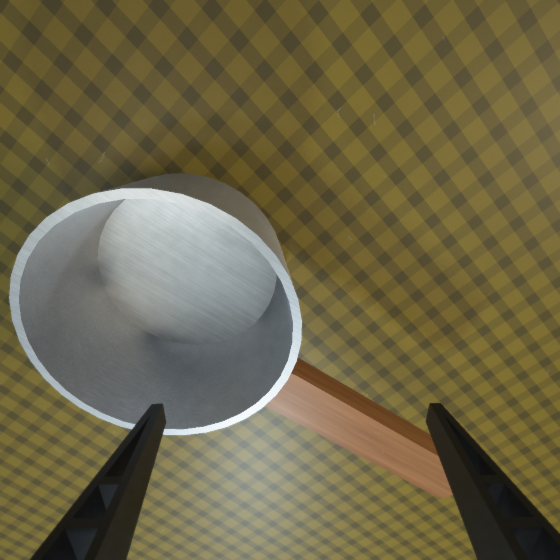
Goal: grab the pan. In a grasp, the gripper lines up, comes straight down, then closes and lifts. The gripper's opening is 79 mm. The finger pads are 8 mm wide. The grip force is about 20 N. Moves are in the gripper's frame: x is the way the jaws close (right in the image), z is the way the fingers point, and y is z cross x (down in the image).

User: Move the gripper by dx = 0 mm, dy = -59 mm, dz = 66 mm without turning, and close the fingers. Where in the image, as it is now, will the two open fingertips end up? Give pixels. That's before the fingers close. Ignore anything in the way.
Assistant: (189, 169) and (394, 169)

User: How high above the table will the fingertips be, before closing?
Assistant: 36 mm

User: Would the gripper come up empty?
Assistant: Yes
